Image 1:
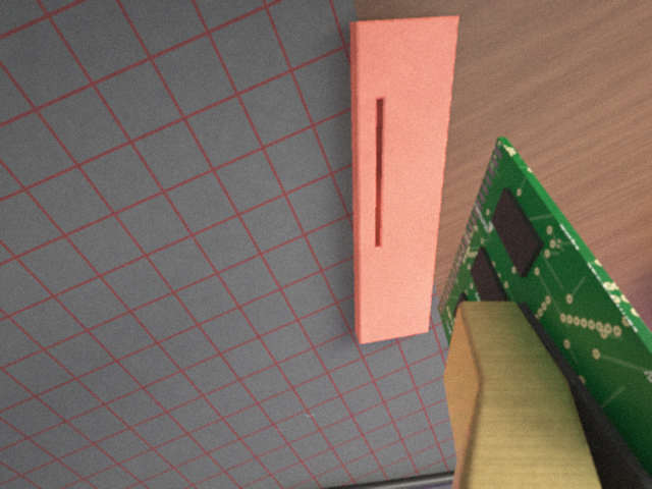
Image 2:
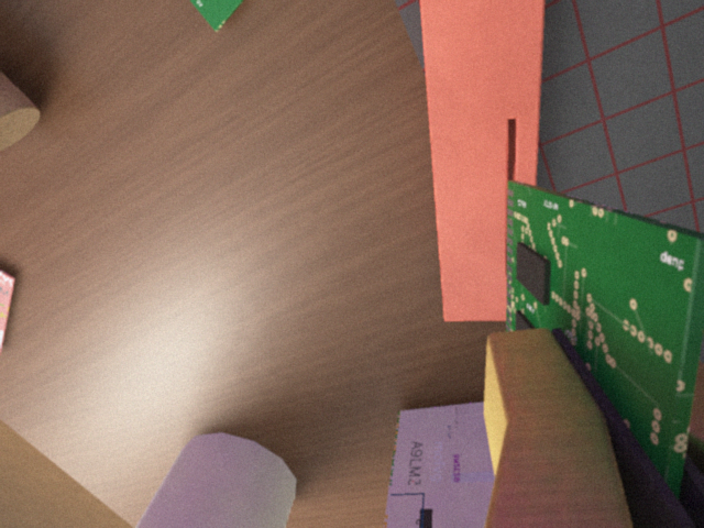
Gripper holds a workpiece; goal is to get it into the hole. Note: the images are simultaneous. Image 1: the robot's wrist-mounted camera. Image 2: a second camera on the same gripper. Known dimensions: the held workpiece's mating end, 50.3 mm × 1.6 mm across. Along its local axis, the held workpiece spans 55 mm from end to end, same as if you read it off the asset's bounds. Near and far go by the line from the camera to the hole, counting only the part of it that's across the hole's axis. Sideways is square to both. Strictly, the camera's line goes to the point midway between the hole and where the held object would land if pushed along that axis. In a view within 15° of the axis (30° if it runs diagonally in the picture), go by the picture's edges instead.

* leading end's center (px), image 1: (465, 237)
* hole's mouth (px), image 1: (379, 180)
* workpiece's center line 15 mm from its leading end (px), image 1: (486, 288)
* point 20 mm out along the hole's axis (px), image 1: (401, 203)
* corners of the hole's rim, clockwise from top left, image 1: (377, 99), (384, 98), (380, 247), (375, 248)
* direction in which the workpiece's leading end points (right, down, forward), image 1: [-0.03, -0.69, 0.73]
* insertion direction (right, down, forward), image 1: [-0.20, -0.47, 0.86]
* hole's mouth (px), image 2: (511, 203)
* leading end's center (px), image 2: (509, 295)
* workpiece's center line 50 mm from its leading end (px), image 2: (645, 453)
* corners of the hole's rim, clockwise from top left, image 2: (508, 119), (516, 118), (513, 273), (506, 273)
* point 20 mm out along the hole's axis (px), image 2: (520, 233)
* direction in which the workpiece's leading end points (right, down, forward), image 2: [0.06, -0.28, 0.96]
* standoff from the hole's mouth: 45.9 mm
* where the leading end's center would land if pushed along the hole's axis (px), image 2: (492, 209)
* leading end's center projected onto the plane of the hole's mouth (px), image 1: (395, 173)
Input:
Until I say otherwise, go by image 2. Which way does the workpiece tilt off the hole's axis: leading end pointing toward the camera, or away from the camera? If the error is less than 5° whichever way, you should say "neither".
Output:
away
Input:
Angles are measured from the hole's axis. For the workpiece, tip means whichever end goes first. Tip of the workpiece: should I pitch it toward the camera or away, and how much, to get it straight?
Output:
Toward, 12°
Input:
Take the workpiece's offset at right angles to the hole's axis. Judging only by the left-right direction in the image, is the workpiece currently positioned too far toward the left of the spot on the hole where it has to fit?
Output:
Yes
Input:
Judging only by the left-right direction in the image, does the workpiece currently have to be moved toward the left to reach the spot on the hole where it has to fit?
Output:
No
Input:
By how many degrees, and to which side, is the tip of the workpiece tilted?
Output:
13° to the left
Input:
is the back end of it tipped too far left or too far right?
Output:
right
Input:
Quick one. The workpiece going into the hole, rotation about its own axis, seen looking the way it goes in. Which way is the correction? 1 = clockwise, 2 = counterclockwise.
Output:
2
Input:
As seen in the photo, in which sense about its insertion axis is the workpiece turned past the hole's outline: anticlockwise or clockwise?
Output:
clockwise
